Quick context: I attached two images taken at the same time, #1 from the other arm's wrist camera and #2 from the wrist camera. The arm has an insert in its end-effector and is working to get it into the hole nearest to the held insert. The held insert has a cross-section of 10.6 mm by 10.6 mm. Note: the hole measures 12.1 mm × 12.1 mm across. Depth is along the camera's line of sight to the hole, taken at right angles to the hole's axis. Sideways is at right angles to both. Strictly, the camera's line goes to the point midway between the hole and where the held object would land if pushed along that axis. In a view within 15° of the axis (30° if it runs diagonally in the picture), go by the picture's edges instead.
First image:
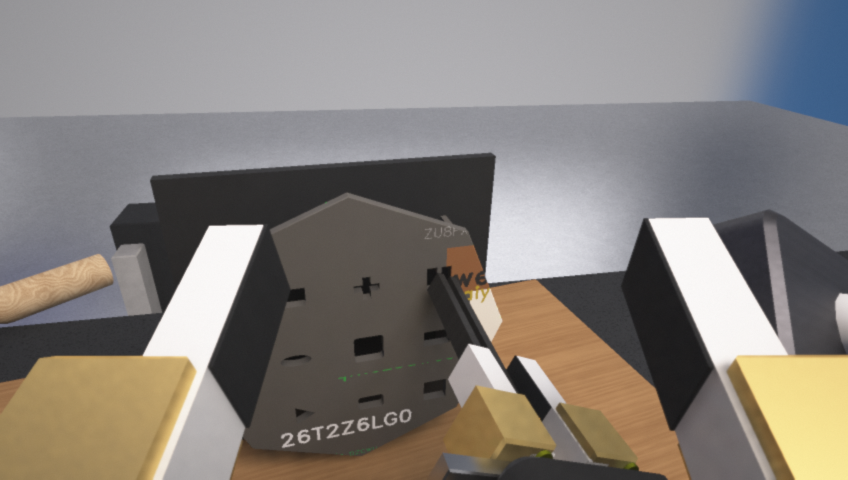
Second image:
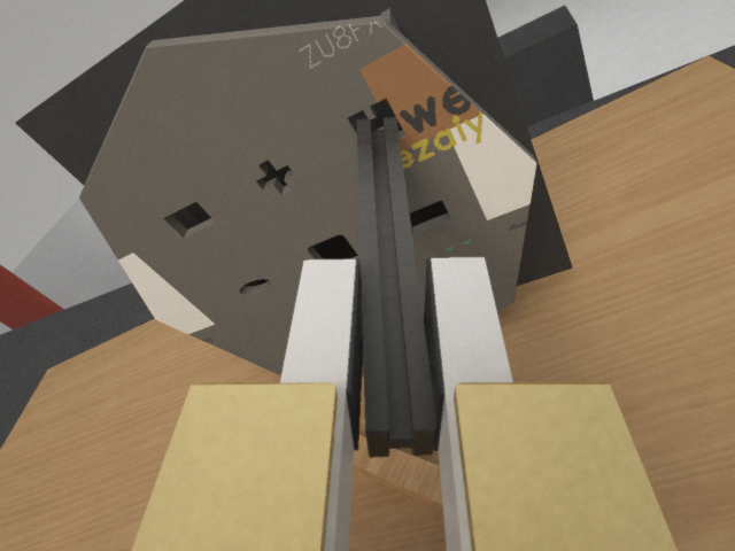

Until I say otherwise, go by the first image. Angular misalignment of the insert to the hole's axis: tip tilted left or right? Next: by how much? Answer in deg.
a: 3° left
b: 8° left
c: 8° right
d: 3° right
d

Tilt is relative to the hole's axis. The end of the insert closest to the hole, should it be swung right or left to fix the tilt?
It should be swung left.

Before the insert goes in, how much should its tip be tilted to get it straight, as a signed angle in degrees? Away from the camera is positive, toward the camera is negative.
+6°

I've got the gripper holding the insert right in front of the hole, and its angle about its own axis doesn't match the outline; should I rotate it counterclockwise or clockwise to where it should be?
Rotate it 26° counterclockwise.

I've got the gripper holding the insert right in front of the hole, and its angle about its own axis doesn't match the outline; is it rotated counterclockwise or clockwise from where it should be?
It's rotated 26° clockwise from where it should be.
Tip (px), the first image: (441, 283)
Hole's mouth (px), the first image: (439, 278)
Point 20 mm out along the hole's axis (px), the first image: (452, 301)
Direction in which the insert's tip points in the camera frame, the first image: [-0.28, -0.54, 0.79]
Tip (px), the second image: (377, 135)
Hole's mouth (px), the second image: (376, 127)
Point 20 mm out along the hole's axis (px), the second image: (375, 164)
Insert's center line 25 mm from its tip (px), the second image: (381, 193)
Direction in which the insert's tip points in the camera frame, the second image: [-0.03, -0.76, 0.65]
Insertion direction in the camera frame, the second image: [0.03, -0.69, 0.73]
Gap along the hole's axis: 3.6 mm
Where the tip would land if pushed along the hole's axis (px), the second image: (377, 129)
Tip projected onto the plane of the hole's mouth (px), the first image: (439, 279)
